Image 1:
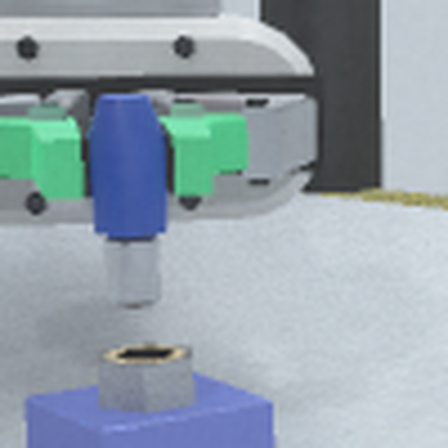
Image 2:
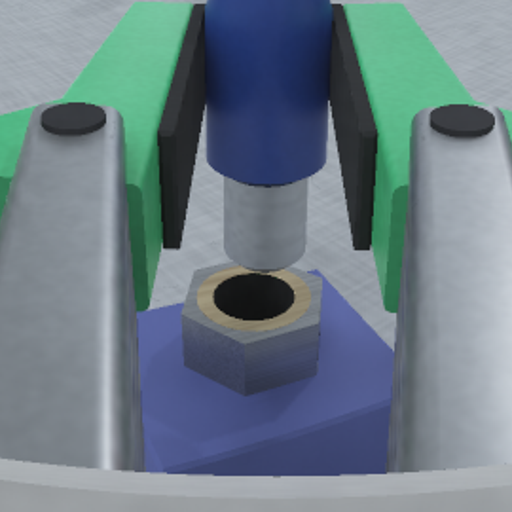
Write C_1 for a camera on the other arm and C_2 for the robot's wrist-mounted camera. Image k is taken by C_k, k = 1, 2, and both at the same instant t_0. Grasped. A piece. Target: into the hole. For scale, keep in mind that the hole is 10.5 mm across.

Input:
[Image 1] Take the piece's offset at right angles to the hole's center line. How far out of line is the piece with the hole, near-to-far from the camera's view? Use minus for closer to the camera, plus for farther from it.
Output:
+4 mm

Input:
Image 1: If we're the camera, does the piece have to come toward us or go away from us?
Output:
toward us

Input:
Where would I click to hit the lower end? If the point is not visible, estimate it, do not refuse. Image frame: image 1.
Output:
(135, 304)

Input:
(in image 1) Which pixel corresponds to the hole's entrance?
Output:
(145, 354)

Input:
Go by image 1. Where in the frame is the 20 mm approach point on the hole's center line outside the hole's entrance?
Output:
(141, 248)

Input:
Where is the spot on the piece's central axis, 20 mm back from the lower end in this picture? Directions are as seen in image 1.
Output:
(129, 198)

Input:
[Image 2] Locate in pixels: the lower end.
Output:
(264, 257)

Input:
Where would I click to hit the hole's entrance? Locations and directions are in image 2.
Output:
(253, 296)

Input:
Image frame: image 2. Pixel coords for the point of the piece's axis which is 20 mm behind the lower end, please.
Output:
(267, 107)

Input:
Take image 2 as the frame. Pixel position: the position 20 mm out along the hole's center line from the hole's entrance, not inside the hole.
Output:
(253, 162)

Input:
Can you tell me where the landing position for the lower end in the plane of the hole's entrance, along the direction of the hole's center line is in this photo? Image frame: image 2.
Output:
(264, 313)

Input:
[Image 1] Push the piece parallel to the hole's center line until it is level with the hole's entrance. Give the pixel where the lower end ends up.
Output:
(137, 350)
